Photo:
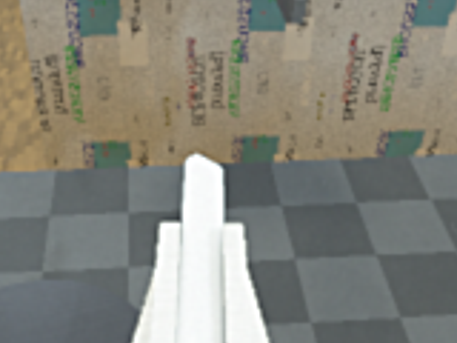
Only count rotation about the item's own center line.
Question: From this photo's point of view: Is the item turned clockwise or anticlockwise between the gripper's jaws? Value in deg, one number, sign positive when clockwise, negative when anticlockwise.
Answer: +31
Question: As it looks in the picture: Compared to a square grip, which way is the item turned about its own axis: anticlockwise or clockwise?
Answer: Clockwise
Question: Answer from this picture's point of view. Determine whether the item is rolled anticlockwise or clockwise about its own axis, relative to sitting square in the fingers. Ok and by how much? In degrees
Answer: Clockwise, 31°
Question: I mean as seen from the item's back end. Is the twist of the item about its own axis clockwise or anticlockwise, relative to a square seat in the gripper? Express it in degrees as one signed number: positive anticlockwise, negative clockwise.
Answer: -31
